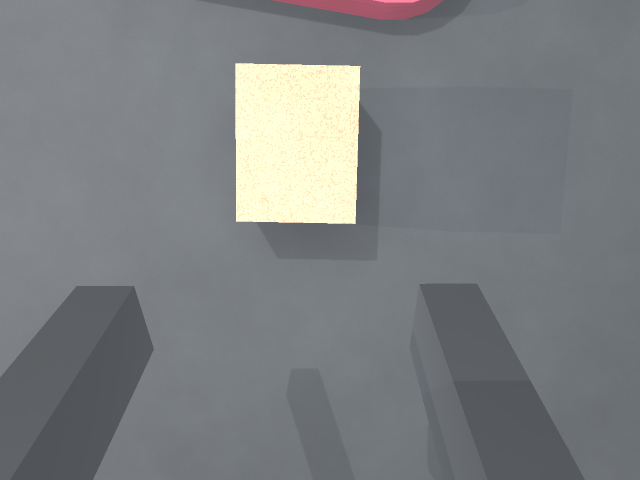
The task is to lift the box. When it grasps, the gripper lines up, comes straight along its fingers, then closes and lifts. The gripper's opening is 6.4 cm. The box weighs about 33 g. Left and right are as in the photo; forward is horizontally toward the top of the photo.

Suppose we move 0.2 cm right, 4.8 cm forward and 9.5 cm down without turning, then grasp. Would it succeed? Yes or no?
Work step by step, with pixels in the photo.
Open fingertips: (233, 153) and (373, 152)
Their height above the table: 2.2 cm
Way in: clear.
The fingers overlap it by 2.6 cm from their tips.
Width at the pads: 5.0 cm
Once gripped, the pads press on it head-on.
Weight: about 33 g
Center of mass: (299, 150)
The pads can hold that.
Answer: Yes

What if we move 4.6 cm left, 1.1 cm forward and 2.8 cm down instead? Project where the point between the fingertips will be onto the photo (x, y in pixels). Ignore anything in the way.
(135, 254)

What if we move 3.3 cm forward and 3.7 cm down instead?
(290, 183)
